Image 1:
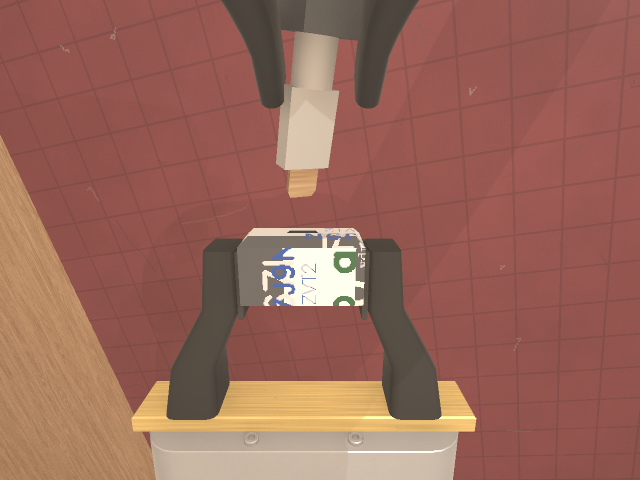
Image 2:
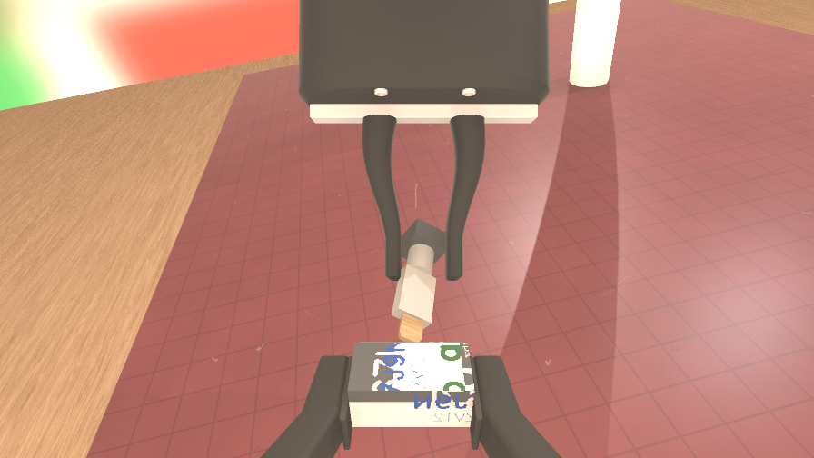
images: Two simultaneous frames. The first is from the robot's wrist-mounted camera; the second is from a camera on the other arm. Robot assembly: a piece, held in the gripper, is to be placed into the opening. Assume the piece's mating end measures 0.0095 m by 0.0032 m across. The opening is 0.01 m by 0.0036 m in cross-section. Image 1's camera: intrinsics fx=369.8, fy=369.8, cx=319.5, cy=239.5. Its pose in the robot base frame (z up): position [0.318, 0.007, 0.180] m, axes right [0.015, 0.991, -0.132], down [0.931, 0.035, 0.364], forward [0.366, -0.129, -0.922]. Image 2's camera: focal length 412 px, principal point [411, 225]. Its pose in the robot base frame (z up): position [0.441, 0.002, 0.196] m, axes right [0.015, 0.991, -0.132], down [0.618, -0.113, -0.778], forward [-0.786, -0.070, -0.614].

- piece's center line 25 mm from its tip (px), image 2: [416, 287]

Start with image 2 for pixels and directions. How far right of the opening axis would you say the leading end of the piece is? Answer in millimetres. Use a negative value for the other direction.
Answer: -1

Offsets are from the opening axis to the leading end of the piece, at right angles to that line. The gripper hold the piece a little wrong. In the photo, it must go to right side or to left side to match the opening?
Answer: Right side
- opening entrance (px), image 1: [302, 231]
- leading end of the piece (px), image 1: [299, 195]

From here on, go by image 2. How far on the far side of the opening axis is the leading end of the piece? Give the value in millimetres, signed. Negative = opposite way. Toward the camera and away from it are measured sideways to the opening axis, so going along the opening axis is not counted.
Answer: 3

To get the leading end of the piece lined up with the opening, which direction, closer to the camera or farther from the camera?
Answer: closer
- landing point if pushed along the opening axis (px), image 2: [407, 365]

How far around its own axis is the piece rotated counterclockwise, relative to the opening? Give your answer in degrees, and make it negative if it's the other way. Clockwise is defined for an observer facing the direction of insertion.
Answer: 31
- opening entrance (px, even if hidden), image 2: [411, 358]
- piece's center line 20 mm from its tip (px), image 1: [306, 130]
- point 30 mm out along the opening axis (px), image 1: [301, 131]
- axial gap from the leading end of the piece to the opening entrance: 11 mm
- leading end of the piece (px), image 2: [408, 340]
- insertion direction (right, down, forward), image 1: [0.00, 0.96, 0.26]
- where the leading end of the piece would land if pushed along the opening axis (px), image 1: [299, 229]

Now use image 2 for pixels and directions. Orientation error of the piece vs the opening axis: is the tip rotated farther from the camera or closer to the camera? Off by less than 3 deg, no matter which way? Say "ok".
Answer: farther

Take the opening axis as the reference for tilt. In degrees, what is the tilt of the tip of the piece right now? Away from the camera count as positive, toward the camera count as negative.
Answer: +12°

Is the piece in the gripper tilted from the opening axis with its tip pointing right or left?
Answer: left

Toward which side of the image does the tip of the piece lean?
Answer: Left
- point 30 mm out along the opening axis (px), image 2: [411, 299]

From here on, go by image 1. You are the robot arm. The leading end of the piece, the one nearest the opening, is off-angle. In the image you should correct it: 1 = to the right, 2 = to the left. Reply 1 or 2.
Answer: 1
